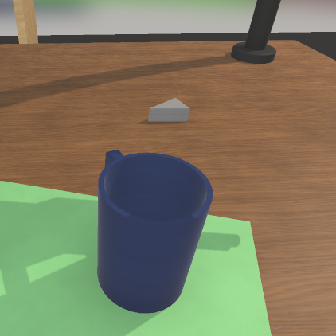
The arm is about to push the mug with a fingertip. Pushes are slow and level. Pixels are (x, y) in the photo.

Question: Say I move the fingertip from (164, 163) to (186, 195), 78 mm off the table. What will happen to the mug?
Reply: It slides, and turns clockwise by about 30° (seen from above).
